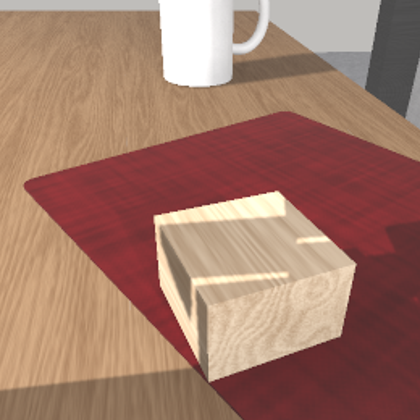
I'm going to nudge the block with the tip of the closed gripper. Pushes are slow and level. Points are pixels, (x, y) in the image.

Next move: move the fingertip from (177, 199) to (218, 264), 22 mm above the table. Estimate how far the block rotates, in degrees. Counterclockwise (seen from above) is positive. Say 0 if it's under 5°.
33
